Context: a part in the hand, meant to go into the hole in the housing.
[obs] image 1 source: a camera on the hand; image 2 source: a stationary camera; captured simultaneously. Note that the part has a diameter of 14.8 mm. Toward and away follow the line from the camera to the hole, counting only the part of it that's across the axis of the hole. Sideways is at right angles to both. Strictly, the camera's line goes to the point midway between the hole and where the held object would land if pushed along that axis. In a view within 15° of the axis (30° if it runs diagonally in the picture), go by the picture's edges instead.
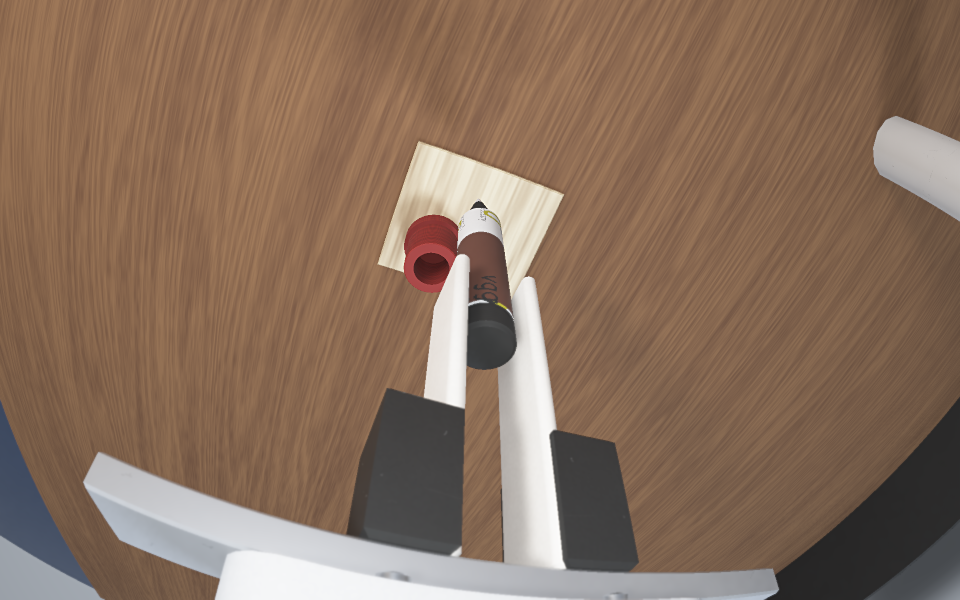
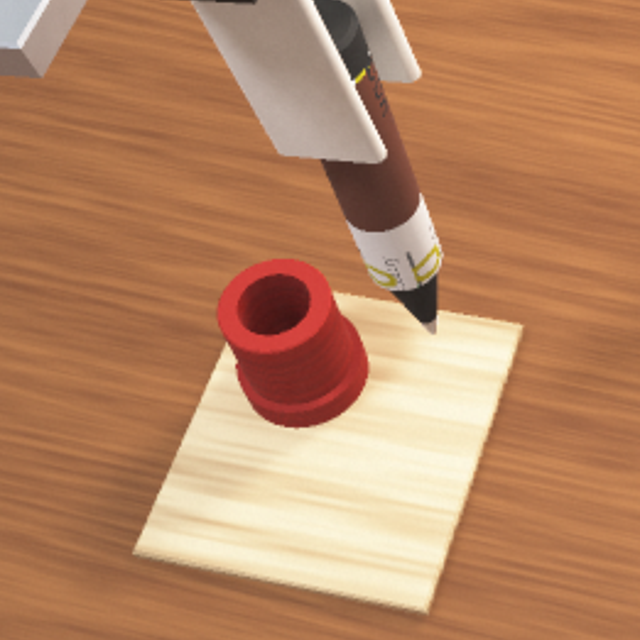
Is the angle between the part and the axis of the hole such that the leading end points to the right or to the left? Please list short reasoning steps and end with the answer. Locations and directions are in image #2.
Leading end at (433,331)
50 mm back along its center line: (374,183)
If it were straight, that would be at (384,187)
The difference has a component of 8.0 px to the left
At about 5.49 px/mm, that's 8.0 / 5.49 = 1.5 mm
Its back end leans asin(1.5 / 50) = 2° that way, so its leading end points to the right
So: Right

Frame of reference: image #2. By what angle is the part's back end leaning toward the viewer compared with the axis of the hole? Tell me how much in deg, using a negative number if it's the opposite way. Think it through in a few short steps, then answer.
If it were straight, the part would be seen about 34° from end-on
It's seen about 36° from end-on
Its back end leans 36 - 34 = 2° away from the viewer, so its leading end points toward the viewer
So: -2

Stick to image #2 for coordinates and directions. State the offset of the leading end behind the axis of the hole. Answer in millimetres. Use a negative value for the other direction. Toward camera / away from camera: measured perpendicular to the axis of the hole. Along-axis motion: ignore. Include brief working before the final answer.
Image #2: leading end at (433,331), hole at (273,304)
Image #1: leading end at (478,200), hole at (431,269)
Let g be the gap along the axis, d the offset away from image #2's camera, and s the offset to the right in image #2
s ≈ 28.9 mm
In image #2 it looks -18.5 mm out along the axis: 0.6 g + 0.8 d - 0.05 s = -18.5
In image #1 it looks 15.7 mm across the axis (right is positive): -0.92 d - 0.4 s = 15.7
Solving: g = 11.1 mm, d = -29.6 mm
So: -29.6

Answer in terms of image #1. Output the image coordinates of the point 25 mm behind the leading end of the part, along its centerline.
(479,226)

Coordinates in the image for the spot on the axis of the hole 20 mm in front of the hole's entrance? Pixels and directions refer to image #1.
(429,291)

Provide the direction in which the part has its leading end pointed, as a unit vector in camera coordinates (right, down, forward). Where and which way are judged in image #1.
[-0.02, -0.55, 0.83]

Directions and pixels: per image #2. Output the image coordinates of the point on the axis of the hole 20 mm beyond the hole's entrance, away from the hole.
(249,252)

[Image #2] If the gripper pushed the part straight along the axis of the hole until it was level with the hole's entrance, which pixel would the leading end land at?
(442,359)

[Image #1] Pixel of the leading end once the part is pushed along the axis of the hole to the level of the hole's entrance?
(477,191)
